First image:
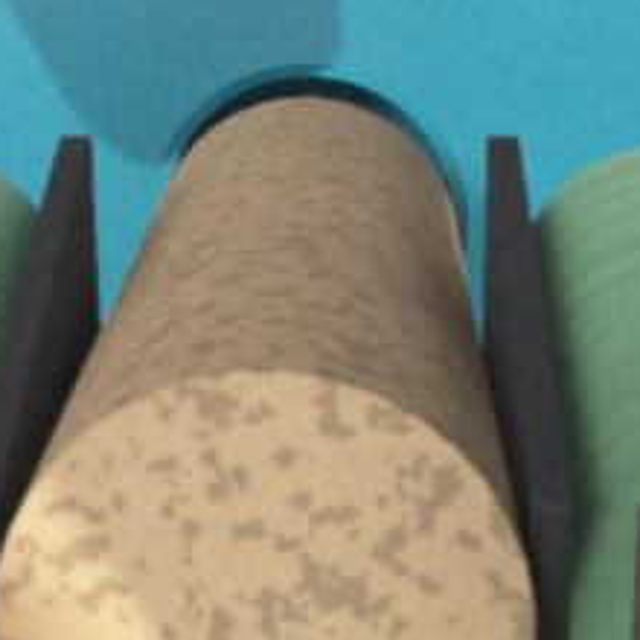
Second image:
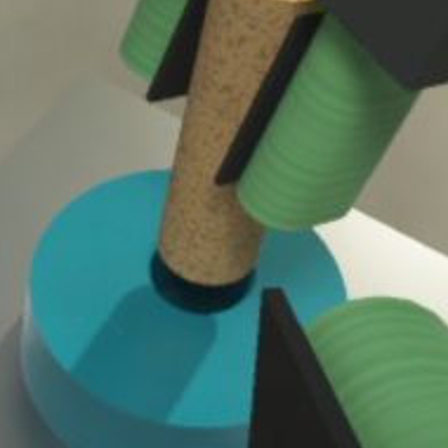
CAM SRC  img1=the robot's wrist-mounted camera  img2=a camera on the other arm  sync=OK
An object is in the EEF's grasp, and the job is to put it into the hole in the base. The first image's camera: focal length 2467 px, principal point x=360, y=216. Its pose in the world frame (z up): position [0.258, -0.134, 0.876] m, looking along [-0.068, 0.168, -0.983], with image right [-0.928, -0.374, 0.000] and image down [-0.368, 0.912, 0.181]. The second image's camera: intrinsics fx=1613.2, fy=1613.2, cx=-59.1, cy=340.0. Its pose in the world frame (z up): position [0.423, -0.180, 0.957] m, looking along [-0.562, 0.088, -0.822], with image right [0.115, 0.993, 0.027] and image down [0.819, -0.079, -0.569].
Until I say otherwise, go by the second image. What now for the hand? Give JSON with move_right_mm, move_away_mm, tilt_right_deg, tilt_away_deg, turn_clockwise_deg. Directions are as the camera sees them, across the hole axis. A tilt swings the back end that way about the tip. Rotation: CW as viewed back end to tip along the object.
{"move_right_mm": -0.1, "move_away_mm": 0.0, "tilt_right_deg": 0, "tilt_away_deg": 0, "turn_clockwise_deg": 0}
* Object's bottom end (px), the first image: x=305, y=247
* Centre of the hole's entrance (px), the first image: x=308, y=222
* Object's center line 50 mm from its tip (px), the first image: x=279, y=484
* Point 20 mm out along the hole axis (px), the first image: x=301, y=288
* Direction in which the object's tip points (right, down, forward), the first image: [0.00, -0.18, 0.98]
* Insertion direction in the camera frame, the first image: [0.00, -0.18, 0.98]
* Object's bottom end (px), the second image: x=207, y=243
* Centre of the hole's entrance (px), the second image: x=200, y=270
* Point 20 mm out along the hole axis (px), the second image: x=218, y=200
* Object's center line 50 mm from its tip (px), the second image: x=260, y=44
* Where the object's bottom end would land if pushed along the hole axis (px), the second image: x=201, y=270
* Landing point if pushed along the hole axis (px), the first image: x=308, y=223
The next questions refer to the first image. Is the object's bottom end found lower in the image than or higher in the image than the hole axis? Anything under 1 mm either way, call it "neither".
neither
